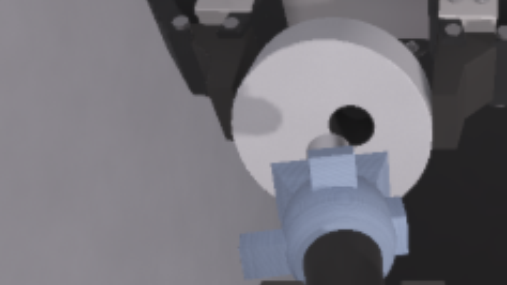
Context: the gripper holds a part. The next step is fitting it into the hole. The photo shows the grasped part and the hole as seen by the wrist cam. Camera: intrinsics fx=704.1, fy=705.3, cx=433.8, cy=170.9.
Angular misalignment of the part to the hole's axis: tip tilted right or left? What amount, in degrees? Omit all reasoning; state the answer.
left, 11°
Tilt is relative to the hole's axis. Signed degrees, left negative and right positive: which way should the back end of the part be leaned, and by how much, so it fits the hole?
-11°
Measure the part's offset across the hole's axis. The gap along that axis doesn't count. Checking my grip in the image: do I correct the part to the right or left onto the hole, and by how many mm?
Right, 4.0 mm
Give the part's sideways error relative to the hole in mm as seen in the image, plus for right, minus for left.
-4.0 mm
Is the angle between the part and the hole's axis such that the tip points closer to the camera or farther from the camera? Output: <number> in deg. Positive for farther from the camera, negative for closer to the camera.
5
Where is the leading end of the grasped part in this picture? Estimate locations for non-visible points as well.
(328,153)
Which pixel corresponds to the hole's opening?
(351,126)
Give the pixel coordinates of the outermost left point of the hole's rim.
(330,120)
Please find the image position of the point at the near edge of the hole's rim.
(356,107)
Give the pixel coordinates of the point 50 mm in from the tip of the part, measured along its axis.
(344,274)
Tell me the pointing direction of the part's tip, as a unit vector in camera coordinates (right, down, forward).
[-0.19, -0.49, 0.85]
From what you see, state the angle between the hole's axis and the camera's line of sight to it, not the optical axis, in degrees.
28°
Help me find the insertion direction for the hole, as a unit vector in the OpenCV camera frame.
[0.01, -0.51, 0.86]
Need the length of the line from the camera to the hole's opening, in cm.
19.4 cm
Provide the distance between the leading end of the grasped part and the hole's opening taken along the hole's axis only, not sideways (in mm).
16.1 mm
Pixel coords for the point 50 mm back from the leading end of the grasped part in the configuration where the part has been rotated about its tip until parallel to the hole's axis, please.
(292,281)
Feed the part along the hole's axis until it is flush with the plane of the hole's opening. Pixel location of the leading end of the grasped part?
(336,124)
